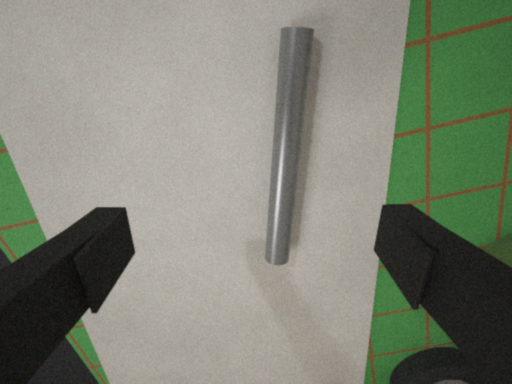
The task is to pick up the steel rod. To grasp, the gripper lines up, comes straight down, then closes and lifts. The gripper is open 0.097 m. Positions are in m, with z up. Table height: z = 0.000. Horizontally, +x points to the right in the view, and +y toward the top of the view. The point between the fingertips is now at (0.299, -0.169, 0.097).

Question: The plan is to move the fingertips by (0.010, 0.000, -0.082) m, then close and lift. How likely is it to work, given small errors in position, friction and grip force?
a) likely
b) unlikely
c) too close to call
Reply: c
